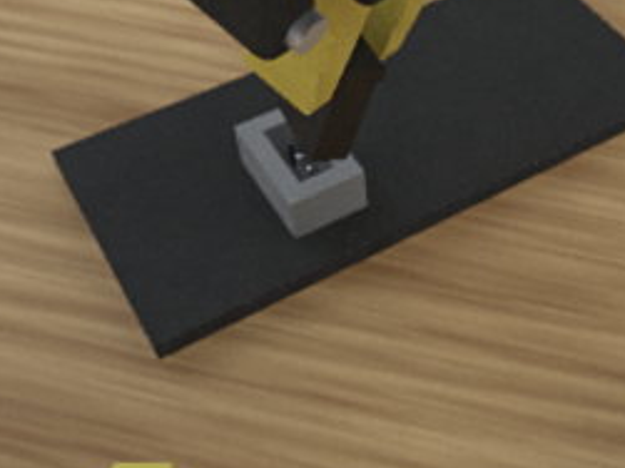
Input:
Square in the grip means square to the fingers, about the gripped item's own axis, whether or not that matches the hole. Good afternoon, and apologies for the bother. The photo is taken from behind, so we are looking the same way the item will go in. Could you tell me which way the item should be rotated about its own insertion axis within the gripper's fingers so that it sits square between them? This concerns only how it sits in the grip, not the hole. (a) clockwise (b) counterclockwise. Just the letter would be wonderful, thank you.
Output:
b
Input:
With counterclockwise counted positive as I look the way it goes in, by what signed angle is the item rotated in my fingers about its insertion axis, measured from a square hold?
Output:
-29°
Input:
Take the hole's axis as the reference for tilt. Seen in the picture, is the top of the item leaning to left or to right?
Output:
right
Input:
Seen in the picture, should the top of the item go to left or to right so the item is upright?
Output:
left
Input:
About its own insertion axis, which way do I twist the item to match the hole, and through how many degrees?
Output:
Counterclockwise, through 4 degrees.
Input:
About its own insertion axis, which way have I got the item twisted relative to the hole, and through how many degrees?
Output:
Clockwise, through 4 degrees.
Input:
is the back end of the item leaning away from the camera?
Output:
yes
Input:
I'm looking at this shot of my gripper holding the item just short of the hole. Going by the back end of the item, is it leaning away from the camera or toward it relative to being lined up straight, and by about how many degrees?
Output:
Away from the camera, 5°
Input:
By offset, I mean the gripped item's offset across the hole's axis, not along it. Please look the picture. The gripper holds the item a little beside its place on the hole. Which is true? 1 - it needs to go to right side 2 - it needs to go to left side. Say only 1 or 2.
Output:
2
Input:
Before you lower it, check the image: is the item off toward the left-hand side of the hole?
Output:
No
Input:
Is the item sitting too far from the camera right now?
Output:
No
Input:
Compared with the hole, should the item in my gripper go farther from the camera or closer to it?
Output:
It should go farther from the camera.
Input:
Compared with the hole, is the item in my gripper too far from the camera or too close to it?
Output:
It's too close to the camera.
